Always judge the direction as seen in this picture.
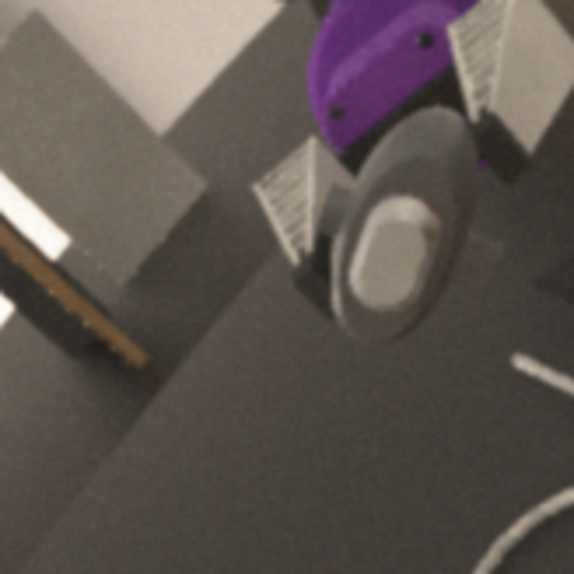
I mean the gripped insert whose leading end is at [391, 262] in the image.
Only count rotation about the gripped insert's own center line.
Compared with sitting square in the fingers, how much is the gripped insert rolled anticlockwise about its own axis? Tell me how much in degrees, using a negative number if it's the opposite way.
30.6

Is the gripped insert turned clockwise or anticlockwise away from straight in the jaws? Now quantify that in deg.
anticlockwise, 30.6°
